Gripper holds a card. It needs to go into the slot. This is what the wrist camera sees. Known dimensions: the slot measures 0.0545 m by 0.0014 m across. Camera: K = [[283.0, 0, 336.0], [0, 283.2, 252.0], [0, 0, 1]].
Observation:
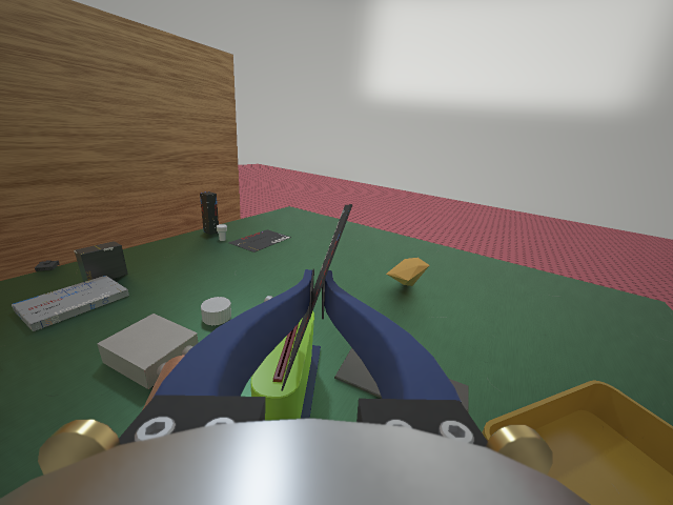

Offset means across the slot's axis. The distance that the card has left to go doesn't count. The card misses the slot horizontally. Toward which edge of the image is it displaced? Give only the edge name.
right

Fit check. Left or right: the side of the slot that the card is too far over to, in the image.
Right

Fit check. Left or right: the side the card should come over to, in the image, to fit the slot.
Left

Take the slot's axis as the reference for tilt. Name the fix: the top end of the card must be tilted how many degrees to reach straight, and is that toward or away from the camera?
11.9 degrees toward the camera

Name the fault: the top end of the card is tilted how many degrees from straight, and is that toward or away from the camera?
11.9 degrees away from the camera

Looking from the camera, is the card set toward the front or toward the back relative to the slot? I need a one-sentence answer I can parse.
It is set toward the front.

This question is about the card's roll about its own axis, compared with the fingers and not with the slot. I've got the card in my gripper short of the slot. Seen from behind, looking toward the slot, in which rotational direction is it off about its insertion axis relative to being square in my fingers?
Clockwise

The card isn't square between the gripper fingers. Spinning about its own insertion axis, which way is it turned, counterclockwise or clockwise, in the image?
clockwise

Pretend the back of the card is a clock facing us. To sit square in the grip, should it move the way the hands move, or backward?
It should move backward, 2.1°.

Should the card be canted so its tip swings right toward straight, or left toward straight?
Right
